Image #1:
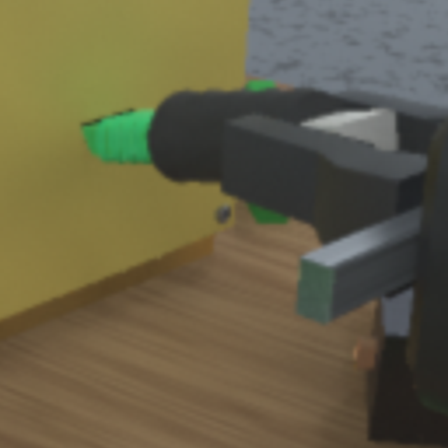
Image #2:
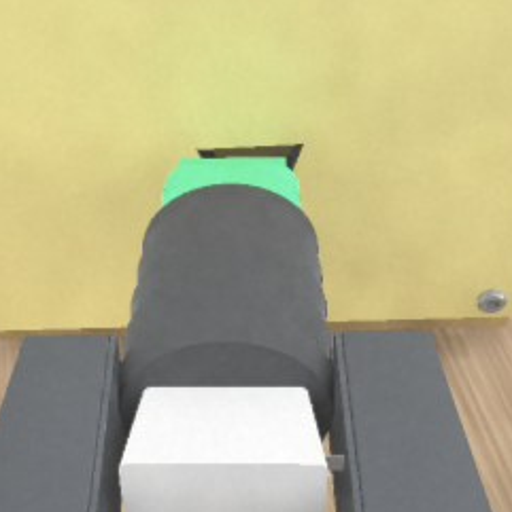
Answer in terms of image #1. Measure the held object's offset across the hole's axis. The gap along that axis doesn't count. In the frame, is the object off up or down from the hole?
down
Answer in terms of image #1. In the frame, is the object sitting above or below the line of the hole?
Below
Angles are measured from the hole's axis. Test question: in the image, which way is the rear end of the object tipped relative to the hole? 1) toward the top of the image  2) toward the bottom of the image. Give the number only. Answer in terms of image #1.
1
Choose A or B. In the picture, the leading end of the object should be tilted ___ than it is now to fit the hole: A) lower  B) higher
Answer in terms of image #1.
B
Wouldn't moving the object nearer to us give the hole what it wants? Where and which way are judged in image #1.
No
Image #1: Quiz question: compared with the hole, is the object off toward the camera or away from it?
Toward it
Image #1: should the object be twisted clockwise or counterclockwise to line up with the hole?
counterclockwise
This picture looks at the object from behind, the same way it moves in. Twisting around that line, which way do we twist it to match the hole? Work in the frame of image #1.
Counterclockwise.
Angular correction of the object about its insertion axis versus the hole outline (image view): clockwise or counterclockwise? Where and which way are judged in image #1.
counterclockwise
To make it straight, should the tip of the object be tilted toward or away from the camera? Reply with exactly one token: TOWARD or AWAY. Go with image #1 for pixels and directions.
TOWARD
